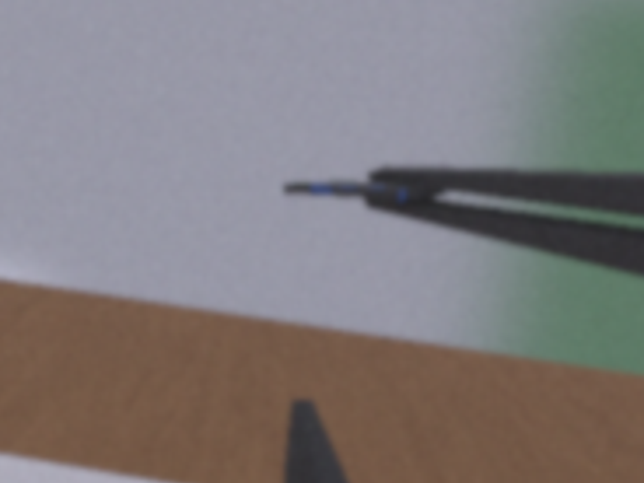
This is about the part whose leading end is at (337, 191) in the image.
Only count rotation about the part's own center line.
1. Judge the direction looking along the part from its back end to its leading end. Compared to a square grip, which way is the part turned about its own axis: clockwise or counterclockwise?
clockwise

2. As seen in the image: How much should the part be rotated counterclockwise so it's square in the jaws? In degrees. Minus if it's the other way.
-5

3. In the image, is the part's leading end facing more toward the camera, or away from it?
toward

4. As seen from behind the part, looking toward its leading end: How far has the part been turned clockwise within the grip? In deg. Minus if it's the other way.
5

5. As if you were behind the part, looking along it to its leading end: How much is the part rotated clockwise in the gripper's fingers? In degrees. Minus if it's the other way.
5
